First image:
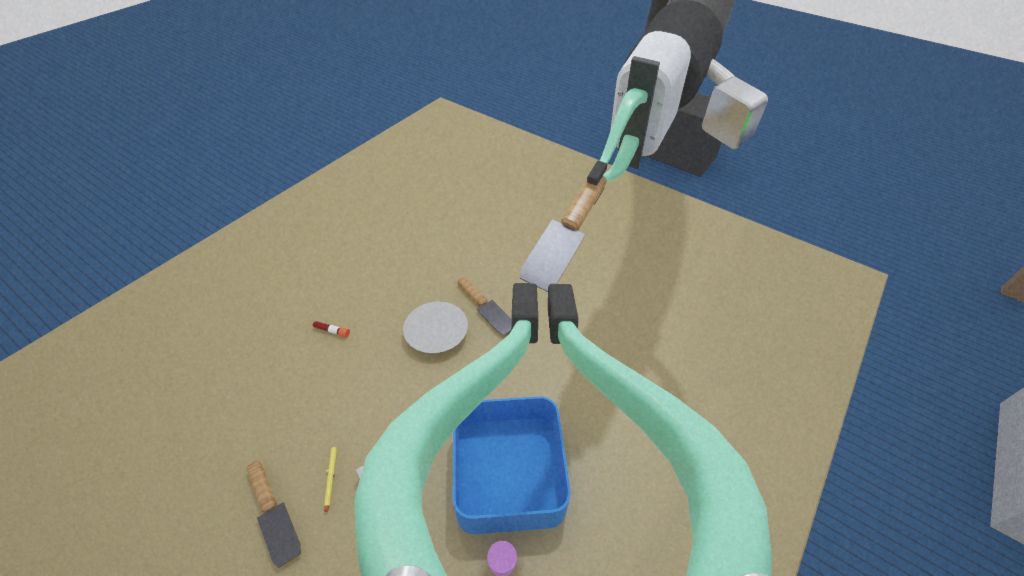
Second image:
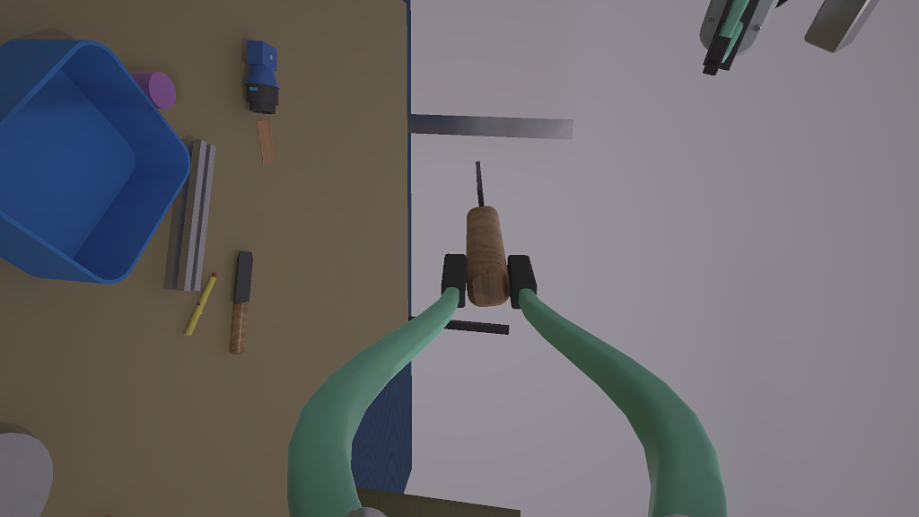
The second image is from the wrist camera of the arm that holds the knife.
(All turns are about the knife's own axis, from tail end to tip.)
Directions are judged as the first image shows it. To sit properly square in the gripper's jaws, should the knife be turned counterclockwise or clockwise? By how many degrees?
counterclockwise, 7°
